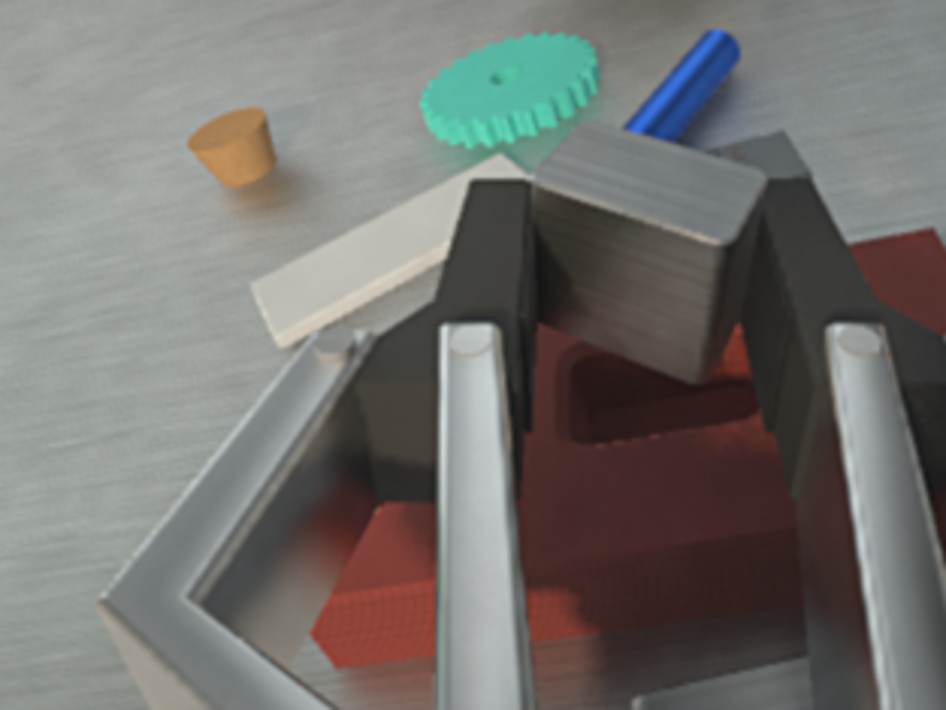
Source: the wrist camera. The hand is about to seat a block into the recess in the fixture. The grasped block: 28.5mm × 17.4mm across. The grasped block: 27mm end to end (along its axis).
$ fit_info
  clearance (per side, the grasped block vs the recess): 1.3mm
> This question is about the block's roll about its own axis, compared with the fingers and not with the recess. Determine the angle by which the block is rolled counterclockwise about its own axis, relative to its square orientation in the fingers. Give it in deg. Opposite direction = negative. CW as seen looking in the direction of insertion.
-27
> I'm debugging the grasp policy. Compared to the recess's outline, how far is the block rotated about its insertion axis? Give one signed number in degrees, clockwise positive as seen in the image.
27°
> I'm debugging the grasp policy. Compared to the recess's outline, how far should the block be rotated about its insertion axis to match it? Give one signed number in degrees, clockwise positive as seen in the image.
-27°
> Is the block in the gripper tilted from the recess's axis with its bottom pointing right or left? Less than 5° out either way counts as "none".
Left
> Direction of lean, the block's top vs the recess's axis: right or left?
Right
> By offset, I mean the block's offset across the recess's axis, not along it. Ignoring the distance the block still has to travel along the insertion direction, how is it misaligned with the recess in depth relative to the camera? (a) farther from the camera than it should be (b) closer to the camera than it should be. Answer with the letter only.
b
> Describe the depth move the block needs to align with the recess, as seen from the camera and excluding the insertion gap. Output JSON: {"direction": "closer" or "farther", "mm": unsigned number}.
{"direction": "farther", "mm": 2.2}
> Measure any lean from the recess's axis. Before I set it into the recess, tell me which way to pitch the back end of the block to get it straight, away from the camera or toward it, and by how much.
Away from the camera by 6°
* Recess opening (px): [657, 377]
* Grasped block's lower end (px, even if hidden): [637, 316]
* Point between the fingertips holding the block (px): [638, 236]
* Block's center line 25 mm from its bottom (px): [648, 187]
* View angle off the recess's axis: 44°
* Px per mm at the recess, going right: 6.1
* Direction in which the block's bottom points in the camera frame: [-0.01, 0.78, 0.63]
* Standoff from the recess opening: 16.1 mm
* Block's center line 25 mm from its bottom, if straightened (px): [599, 184]
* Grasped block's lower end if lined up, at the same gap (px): [637, 306]
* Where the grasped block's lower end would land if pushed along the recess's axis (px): [658, 387]
